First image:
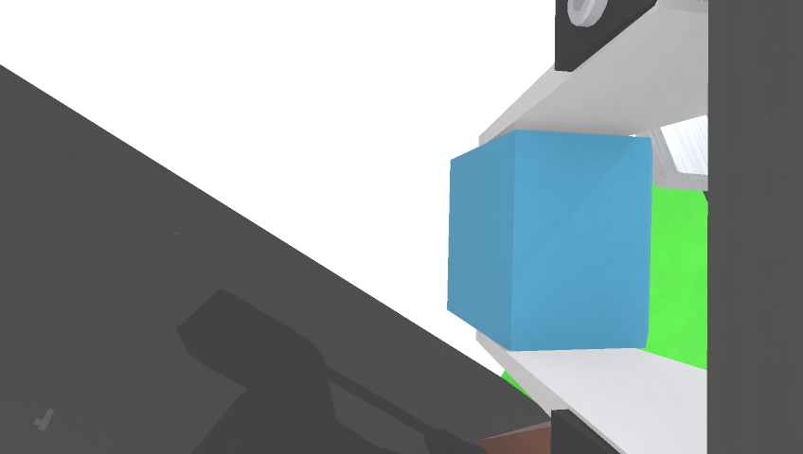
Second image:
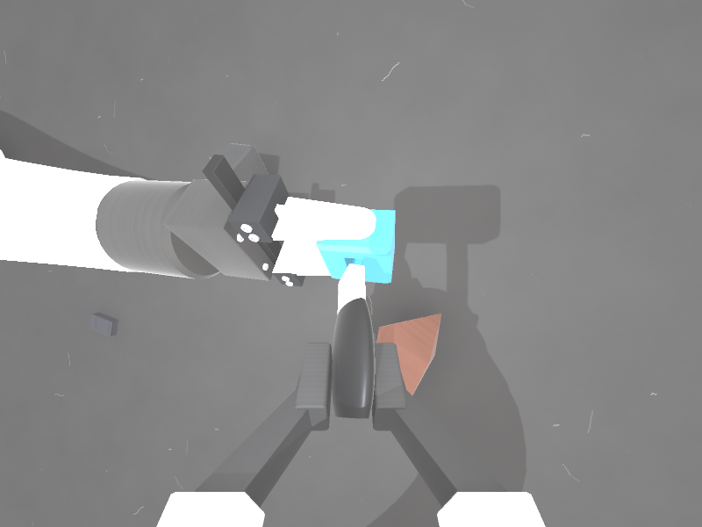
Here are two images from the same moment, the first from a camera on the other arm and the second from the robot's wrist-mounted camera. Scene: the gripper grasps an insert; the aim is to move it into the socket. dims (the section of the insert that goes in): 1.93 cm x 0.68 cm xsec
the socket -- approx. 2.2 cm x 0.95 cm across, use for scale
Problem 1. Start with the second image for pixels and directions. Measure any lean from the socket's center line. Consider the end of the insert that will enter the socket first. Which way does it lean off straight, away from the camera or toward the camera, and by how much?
Away from the camera, 2°
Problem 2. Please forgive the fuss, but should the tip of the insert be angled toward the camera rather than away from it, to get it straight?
Yes
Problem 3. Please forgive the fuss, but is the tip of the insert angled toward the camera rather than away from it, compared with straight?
No
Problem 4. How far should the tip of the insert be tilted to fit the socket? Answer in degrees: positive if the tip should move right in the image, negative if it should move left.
+10°
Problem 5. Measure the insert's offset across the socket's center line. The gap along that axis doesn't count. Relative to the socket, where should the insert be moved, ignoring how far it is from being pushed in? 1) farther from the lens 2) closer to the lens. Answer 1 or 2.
1
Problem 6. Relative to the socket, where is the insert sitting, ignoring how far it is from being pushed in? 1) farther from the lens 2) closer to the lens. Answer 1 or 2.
2
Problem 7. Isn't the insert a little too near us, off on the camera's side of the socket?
Yes
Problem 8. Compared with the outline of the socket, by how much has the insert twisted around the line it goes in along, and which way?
Clockwise, 25°.
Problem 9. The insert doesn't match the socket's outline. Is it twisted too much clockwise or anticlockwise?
clockwise
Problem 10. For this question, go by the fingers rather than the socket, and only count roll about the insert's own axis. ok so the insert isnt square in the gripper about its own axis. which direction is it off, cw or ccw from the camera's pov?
cw
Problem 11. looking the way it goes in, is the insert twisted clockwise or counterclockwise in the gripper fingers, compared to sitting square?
clockwise
